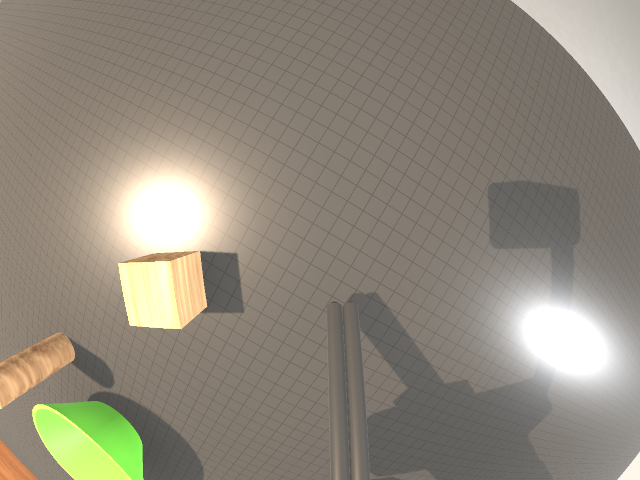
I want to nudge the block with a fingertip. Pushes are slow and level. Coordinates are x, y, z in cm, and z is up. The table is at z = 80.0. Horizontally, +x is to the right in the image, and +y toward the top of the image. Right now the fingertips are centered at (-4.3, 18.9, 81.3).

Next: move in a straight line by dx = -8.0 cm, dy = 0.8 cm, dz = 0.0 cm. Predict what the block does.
It slides along with almost no turn.

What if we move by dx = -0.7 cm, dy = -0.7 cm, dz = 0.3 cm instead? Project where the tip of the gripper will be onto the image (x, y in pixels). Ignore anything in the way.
(327, 322)
